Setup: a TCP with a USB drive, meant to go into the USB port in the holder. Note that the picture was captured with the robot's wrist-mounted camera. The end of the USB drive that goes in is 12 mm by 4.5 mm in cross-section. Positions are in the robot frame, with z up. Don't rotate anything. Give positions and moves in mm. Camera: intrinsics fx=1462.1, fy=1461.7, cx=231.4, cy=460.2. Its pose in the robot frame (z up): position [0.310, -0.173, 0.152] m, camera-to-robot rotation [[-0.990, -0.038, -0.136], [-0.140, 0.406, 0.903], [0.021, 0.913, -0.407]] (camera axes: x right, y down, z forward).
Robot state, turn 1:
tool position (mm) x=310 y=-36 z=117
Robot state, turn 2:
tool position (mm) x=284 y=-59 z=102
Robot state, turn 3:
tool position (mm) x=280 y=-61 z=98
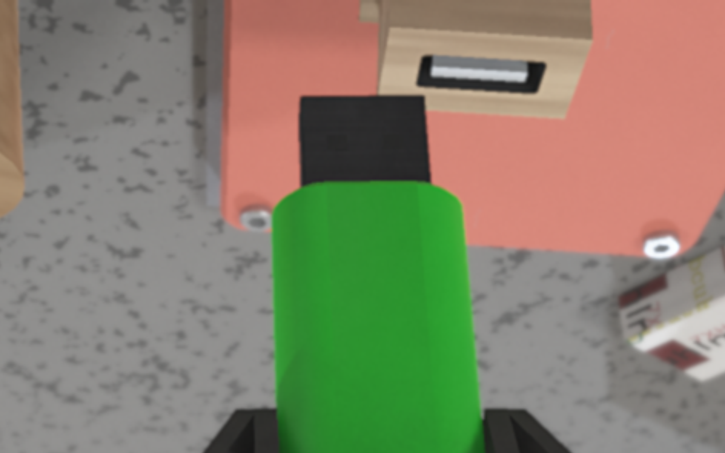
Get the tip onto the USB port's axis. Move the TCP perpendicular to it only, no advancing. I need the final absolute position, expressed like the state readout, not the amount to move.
x=267 y=-58 z=99
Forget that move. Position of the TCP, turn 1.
x=310 y=-36 z=117
